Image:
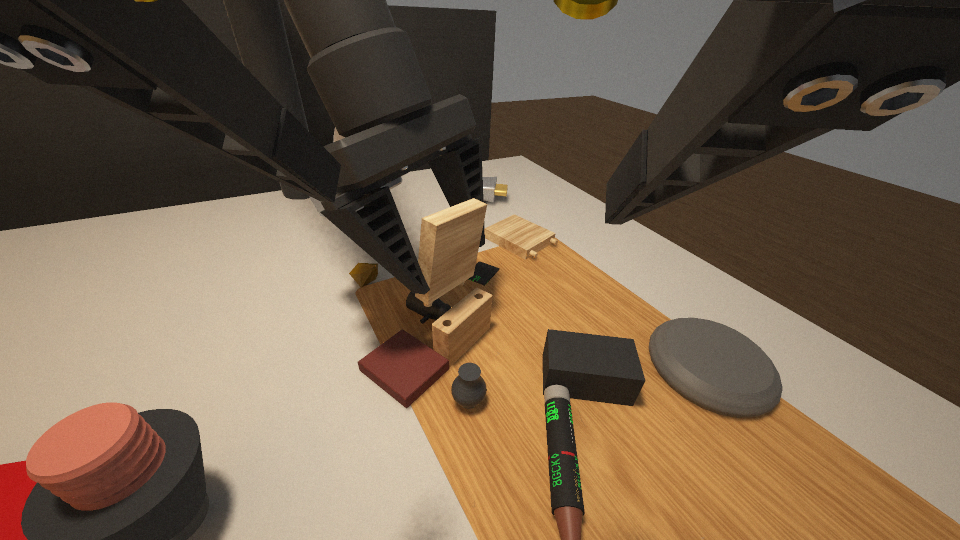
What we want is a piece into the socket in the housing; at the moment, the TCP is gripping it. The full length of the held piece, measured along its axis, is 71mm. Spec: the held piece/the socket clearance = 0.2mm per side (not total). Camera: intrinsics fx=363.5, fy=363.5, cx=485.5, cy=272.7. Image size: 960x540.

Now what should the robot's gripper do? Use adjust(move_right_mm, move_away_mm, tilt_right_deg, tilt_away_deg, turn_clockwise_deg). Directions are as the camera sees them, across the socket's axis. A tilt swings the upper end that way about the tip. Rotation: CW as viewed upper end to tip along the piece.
adjust(14.3, -12.6, -8, -1, 0)

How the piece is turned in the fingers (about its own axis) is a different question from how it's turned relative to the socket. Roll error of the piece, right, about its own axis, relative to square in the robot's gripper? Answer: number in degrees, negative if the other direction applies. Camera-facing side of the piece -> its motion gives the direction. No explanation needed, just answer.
-1

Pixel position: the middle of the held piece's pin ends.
[444, 293]

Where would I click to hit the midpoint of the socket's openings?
[463, 308]

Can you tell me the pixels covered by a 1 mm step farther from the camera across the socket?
0.9

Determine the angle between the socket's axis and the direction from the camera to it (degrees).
48 deg

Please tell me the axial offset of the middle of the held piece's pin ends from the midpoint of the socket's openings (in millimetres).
4.4 mm

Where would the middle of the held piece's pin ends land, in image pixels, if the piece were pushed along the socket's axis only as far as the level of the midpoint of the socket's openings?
[444, 298]
